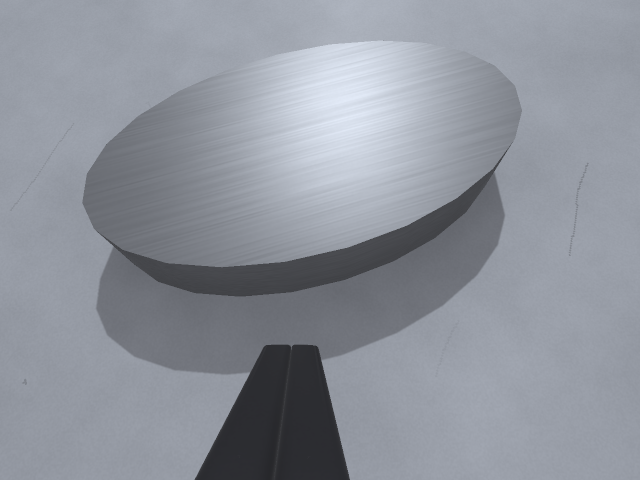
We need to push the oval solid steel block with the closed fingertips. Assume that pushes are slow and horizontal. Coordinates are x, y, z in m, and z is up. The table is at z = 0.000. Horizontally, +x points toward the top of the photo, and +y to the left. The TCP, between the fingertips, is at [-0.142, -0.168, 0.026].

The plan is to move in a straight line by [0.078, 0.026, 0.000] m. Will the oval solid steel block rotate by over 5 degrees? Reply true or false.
true

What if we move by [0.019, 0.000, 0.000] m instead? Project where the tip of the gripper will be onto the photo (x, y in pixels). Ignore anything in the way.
[293, 282]

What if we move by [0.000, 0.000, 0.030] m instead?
[279, 325]

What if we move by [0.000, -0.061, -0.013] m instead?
[499, 357]

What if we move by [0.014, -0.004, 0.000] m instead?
[305, 301]
